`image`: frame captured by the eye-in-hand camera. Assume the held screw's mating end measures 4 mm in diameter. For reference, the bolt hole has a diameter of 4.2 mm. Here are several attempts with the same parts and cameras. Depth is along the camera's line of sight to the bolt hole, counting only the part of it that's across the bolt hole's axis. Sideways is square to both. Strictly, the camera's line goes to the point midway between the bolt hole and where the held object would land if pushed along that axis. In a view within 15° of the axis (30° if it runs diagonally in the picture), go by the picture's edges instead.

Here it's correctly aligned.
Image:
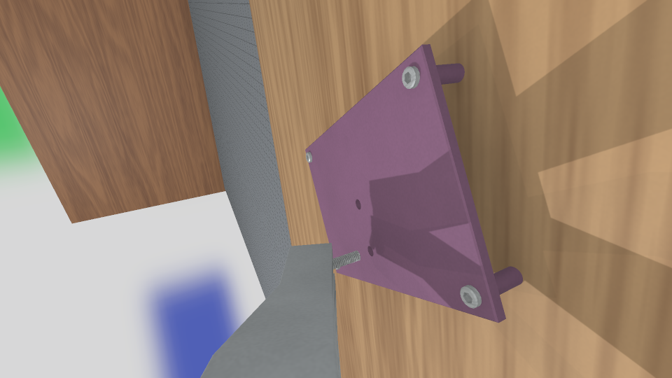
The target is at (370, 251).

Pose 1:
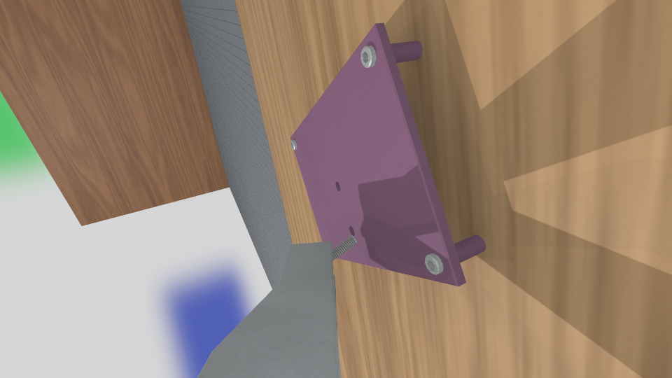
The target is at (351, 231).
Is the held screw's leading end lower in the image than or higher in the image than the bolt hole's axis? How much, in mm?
Lower, 3.3 mm

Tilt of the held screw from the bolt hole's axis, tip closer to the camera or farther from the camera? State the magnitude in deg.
Closer, 9 degrees

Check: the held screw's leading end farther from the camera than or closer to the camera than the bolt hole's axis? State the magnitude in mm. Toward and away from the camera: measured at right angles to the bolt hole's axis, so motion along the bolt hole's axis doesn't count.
Closer, 8.0 mm
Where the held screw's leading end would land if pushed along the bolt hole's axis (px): (362, 236)
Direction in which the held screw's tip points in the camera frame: [0.81, -0.54, 0.25]

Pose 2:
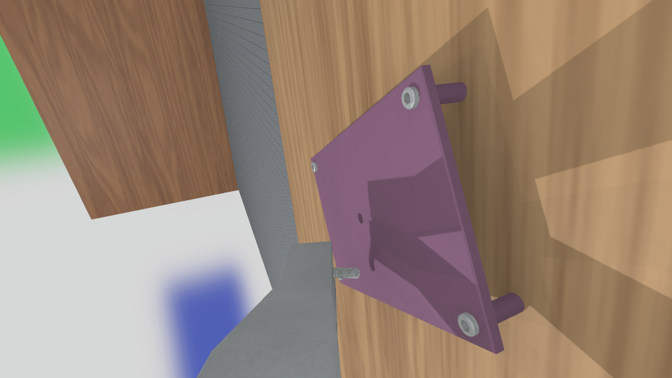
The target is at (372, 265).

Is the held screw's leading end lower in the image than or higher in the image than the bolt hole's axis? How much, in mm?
Lower, 0.8 mm

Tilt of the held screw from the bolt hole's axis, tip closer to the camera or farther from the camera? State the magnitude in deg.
Farther, 13 degrees

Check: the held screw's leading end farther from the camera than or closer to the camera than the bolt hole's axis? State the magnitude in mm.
Farther, 3.1 mm
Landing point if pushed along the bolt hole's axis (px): (369, 269)
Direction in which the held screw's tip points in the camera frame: [0.88, 0.14, 0.45]
